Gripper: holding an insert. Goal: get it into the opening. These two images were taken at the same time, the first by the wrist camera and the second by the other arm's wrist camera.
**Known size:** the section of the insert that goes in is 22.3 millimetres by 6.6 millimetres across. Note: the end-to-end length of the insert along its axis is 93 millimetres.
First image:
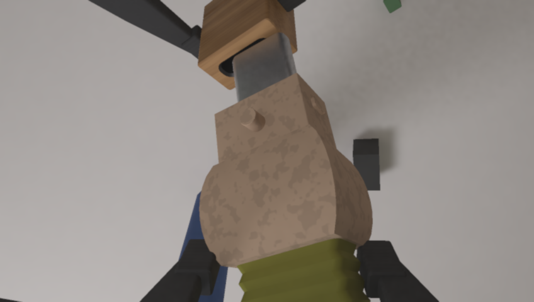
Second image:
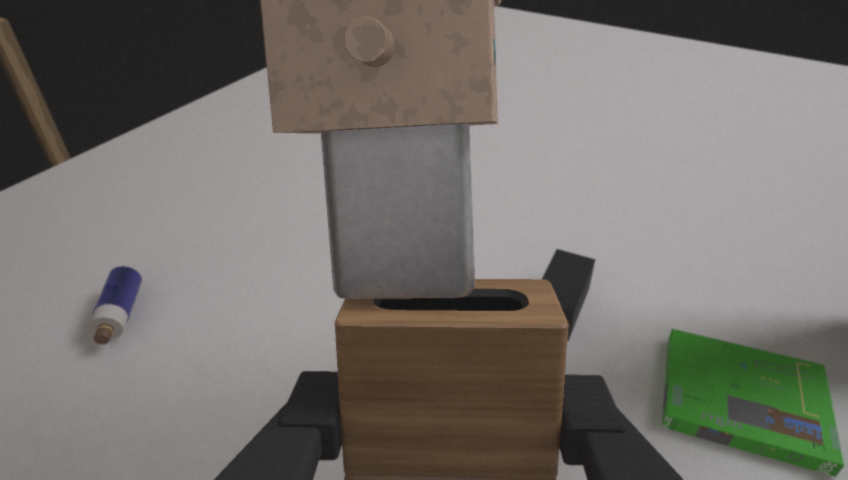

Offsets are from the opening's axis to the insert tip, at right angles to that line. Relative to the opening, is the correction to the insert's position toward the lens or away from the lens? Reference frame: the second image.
Away from the lens
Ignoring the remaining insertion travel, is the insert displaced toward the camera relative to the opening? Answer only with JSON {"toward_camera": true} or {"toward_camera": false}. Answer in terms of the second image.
{"toward_camera": true}
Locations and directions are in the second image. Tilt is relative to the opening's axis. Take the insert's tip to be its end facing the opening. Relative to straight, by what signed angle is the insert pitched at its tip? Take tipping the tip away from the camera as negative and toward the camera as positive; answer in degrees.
+8.0°
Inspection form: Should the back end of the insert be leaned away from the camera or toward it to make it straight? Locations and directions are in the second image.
The back end should be leaned 8.0° toward the camera.
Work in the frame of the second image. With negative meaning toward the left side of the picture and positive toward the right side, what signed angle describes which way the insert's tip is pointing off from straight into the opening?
+2.4°
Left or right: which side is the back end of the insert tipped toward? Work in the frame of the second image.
Left
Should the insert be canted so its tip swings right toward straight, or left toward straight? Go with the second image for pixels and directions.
Left
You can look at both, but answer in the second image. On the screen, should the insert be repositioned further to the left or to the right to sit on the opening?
It should be repositioned further to the right.
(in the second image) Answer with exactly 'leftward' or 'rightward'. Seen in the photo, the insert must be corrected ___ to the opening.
rightward
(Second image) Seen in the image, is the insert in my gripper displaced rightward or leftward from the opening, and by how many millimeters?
Leftward, 7.4 mm
